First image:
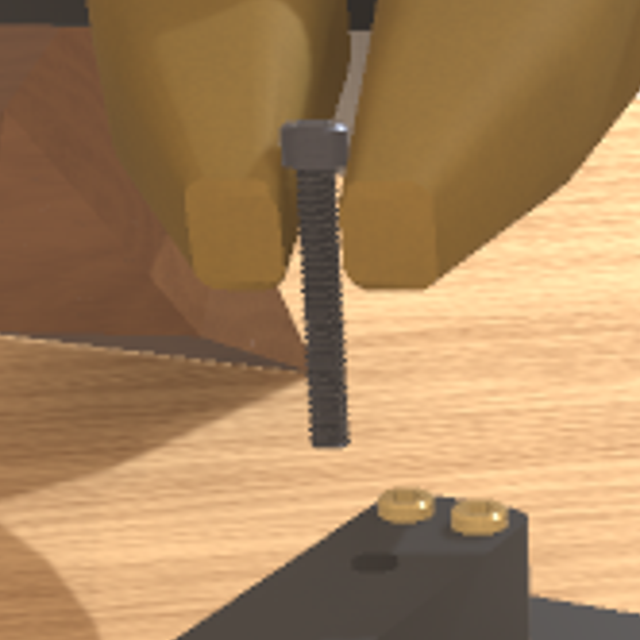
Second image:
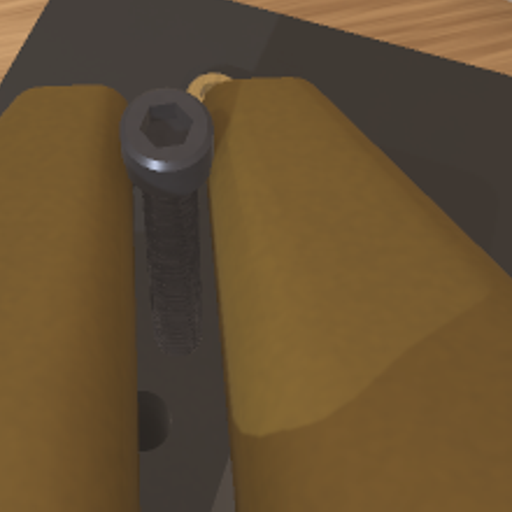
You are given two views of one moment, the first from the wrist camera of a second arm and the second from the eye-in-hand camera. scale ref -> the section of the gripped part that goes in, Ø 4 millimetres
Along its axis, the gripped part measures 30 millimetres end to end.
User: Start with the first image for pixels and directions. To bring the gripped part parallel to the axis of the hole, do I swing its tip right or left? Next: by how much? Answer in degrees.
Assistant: right, 1°
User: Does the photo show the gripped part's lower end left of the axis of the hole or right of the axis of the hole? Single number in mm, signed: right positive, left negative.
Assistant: -3.6
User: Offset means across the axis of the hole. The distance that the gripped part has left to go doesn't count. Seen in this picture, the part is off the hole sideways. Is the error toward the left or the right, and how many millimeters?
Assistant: Toward the left, 3.6 mm
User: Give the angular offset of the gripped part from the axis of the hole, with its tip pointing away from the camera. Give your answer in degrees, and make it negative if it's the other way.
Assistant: -5
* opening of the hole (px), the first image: (374, 562)
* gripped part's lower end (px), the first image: (330, 445)
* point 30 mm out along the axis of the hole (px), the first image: (357, 266)
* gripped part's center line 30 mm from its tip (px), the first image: (313, 127)
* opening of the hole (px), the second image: (141, 420)
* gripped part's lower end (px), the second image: (177, 333)
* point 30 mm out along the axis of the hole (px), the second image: (123, 216)
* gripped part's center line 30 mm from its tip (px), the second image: (166, 128)
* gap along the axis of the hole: 12.6 mm
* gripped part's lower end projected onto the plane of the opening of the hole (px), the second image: (181, 410)
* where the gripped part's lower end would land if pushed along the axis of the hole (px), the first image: (338, 565)
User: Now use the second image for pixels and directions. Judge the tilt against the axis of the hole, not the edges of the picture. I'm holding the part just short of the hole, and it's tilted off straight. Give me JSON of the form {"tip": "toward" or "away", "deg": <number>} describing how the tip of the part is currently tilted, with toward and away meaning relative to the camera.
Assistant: {"tip": "away", "deg": 5}
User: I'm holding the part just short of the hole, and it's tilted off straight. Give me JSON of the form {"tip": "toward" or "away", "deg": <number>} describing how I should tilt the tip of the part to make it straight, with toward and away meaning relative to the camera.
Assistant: {"tip": "toward", "deg": 5}
